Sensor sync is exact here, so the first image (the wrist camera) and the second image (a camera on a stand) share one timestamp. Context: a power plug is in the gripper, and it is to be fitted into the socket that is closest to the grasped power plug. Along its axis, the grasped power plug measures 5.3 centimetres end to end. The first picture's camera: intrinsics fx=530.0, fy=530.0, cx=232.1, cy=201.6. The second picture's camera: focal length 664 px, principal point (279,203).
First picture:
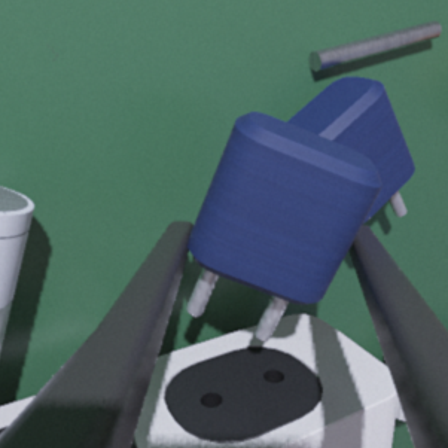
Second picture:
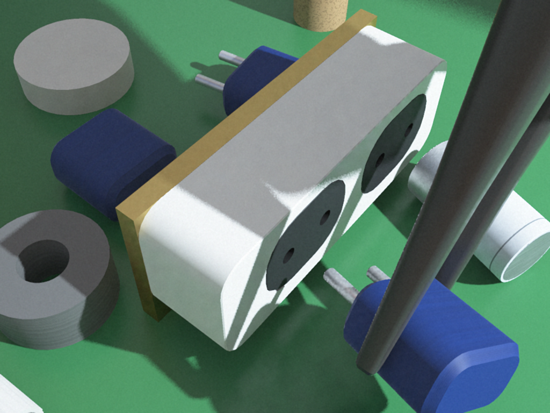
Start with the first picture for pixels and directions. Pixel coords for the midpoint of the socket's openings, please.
(243,387)
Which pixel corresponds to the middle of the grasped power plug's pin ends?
(227,324)
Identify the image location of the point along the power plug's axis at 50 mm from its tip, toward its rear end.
(307,152)
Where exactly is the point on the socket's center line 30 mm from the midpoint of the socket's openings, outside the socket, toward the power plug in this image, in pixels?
(244,285)
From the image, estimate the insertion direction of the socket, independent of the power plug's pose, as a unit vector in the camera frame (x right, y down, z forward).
[0.00, 0.94, 0.33]
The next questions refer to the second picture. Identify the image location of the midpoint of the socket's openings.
(307,236)
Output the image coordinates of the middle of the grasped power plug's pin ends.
(350,271)
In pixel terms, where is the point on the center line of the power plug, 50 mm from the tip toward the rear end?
(470,379)
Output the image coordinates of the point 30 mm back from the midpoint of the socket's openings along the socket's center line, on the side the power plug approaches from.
(388,287)
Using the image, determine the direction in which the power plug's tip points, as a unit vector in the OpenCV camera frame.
[-0.55, -0.49, 0.67]
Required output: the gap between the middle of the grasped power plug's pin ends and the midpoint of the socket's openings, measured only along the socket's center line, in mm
16.1 mm
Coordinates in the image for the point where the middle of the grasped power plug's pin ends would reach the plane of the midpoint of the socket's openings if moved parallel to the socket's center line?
(308,245)
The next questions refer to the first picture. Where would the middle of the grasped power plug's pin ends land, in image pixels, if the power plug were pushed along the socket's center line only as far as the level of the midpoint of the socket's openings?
(227,376)
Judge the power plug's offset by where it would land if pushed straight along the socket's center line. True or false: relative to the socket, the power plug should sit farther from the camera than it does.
False
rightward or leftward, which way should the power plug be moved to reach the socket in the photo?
rightward
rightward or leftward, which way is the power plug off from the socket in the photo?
leftward
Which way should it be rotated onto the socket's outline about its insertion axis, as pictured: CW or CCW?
CCW
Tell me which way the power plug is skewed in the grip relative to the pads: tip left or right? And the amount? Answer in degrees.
left, 21.4°
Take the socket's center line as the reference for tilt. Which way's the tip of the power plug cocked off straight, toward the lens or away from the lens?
Away
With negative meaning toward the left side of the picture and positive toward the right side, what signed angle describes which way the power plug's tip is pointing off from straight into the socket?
-21.3°
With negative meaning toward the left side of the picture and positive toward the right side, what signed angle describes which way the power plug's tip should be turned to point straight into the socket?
+21.3°
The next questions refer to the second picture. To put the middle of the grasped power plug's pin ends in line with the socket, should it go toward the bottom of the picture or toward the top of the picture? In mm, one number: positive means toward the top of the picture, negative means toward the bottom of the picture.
2.2
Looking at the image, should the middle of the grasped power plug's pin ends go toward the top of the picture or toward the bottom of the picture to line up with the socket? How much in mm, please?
up, 2.2 mm
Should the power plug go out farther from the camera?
No
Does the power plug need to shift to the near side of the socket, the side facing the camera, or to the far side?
near
